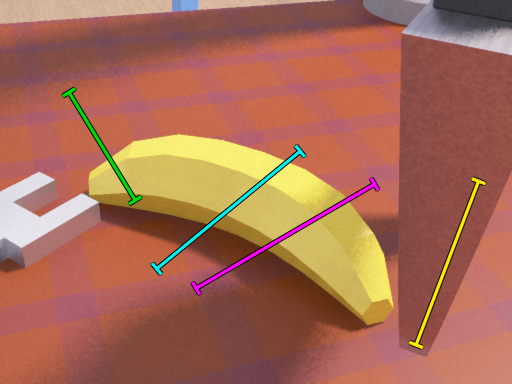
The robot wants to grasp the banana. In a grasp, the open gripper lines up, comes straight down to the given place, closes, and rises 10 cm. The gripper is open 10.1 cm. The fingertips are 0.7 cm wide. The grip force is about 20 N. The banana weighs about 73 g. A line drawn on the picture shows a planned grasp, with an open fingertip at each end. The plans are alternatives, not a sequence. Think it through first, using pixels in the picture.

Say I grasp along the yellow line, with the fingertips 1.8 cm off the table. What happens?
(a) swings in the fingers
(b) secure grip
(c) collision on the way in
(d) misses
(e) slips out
Open fingertips: [416, 344] and [478, 181]
Way in: clear.
Between the pads: nothing. They close 1.7 cm to the side of it.
Answer: d

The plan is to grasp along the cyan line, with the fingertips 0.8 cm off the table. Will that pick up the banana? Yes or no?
Open fingertips: [156, 268] and [300, 151]
Way in: clear.
The fingers overlap it by 2.1 cm from their tips.
Width at the pads: 3.4 cm
Once gripped, the pads press on it about 5° from head-on.
Weight: about 73 g
Center of mass: [244, 202], 0.8 cm horizontally from the middle of where it's gripped
The pads can hold that.
Answer: Yes

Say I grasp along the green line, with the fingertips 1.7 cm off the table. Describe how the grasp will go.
Open fingertips: [69, 92] and [135, 200]
Way in: clear.
The fingers overlap it by 0.7 cm from their tips.
They only catch its edge, so the first finger pushes it aside.
Answer: A finger catches its edge, and pushes it aside.
